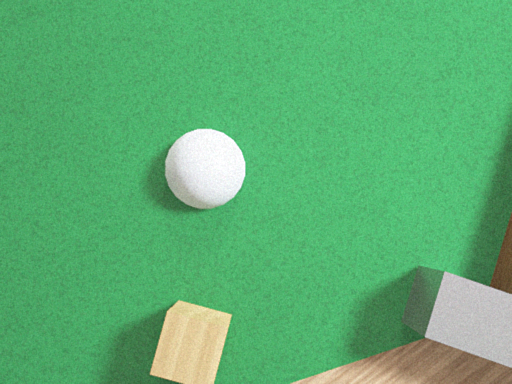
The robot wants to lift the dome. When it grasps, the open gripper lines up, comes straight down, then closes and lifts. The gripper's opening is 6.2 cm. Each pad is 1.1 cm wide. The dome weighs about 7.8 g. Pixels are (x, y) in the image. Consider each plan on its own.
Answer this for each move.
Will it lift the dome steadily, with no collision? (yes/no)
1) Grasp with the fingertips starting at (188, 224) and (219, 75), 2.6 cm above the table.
no
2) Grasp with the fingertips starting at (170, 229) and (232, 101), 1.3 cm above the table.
no
